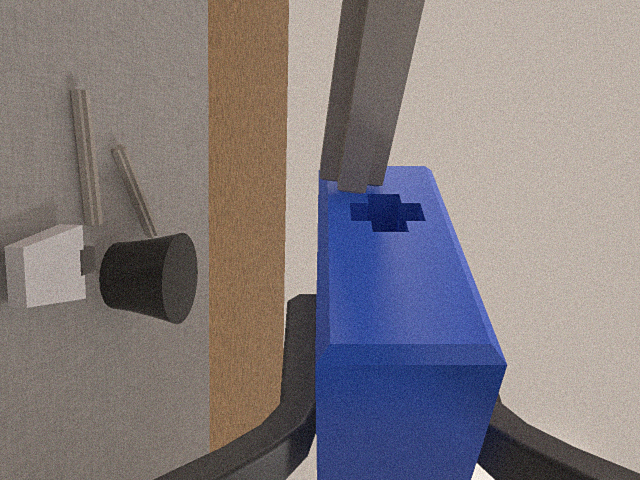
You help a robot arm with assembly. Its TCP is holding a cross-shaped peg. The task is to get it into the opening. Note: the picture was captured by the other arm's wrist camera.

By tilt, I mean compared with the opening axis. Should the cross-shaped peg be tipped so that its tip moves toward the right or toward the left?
Its tip should move toward the right.
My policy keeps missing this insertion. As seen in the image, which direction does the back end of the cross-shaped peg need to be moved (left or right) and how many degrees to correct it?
Left, 7 degrees
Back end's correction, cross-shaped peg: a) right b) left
b
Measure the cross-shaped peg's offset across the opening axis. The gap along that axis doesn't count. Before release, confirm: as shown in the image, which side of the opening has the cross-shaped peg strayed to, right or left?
Left
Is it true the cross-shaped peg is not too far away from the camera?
No
